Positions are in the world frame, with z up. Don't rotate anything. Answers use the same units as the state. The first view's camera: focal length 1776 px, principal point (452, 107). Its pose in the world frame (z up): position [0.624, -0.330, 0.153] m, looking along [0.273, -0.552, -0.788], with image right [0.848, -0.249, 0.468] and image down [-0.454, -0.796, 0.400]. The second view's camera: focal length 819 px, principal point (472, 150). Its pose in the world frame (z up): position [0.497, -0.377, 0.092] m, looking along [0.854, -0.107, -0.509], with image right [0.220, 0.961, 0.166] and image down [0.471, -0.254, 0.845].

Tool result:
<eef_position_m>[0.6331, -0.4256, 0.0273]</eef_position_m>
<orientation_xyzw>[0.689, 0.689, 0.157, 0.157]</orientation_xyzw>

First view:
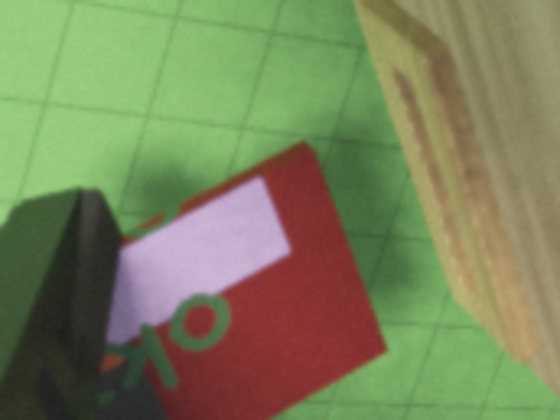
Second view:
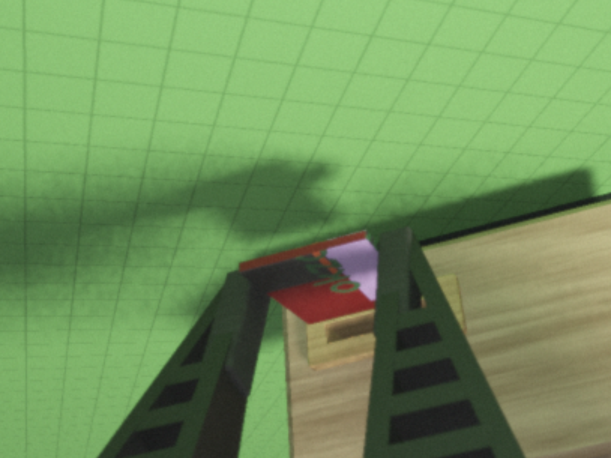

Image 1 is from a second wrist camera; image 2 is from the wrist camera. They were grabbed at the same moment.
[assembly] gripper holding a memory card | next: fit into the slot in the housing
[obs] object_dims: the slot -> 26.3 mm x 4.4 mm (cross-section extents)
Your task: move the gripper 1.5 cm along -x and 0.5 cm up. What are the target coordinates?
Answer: [0.6181, -0.4256, 0.0323]

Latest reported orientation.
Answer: [0.689, 0.689, 0.157, 0.157]

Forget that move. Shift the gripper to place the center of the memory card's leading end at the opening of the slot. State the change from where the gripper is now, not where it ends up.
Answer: [0.0097, 0.0010, 0.0000]
